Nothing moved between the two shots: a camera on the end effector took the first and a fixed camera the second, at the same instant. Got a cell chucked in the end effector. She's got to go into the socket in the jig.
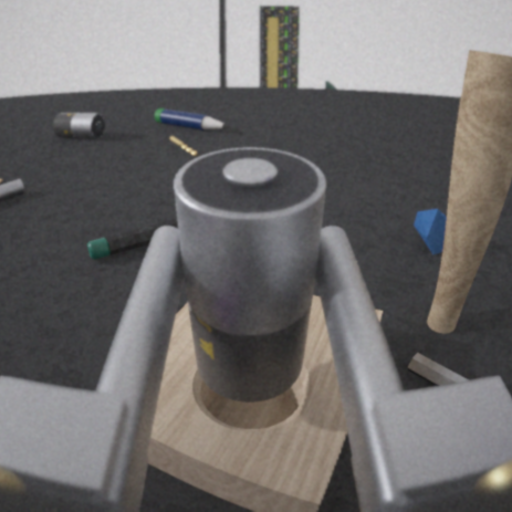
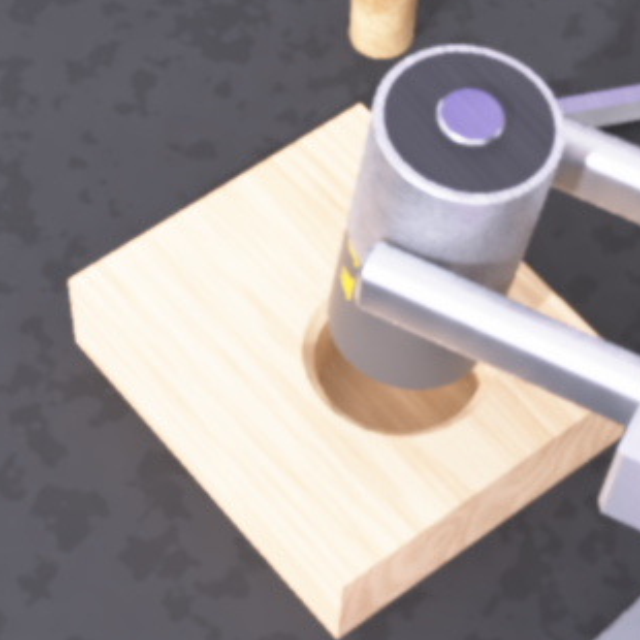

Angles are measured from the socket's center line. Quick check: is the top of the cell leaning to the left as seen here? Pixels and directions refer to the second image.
No.

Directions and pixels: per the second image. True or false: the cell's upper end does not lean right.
false

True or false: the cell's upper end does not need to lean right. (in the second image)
true

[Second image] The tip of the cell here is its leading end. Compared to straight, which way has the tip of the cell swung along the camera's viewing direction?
Away from the camera

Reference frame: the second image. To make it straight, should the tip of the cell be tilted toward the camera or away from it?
The tip should be tilted 2° toward the camera.

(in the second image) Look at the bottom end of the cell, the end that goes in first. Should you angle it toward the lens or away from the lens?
toward

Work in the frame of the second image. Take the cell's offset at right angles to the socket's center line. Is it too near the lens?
Yes

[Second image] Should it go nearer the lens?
No

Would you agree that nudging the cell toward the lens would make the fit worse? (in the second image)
Yes

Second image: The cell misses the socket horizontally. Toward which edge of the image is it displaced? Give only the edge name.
right

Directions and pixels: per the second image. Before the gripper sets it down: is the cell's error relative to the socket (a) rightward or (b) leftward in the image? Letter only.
a

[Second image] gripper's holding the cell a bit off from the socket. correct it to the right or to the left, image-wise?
to the left
